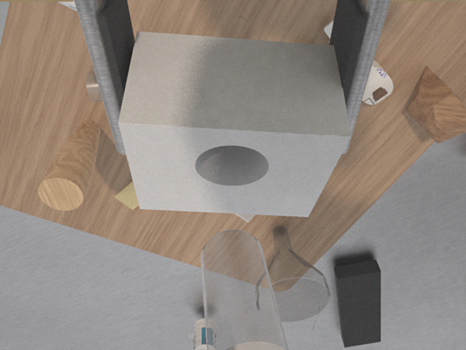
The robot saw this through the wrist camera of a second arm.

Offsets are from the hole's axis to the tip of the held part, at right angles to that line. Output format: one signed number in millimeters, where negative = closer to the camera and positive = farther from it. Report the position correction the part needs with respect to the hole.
-2
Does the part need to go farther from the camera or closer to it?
Closer to the camera, by 2 mm.
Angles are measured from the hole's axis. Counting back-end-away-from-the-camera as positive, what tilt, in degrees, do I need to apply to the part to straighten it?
28 degrees
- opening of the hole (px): [231, 167]
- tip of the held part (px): [231, 251]
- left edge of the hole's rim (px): [195, 166]
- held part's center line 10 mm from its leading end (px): [238, 295]
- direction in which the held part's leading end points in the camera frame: [-0.11, -0.50, 0.86]
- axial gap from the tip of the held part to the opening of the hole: 16 mm
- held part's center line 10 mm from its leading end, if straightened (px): [230, 311]
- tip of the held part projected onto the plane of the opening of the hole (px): [232, 171]
